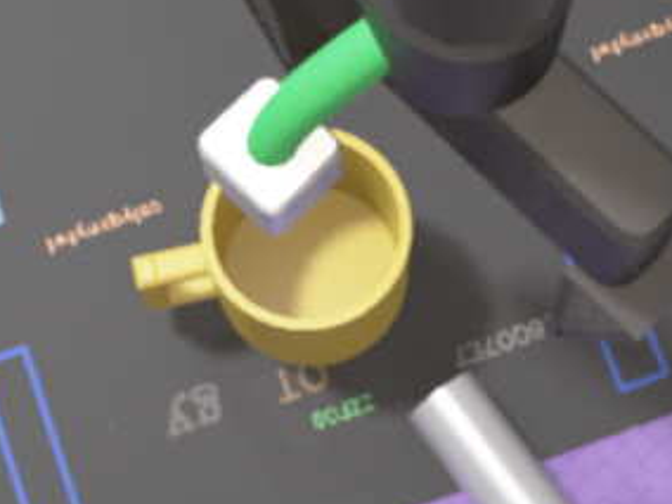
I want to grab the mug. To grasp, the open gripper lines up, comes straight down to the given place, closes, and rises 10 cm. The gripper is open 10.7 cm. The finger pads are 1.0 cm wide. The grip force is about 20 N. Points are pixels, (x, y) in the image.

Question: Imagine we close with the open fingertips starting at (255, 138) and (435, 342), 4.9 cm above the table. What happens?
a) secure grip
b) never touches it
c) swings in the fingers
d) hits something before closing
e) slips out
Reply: a
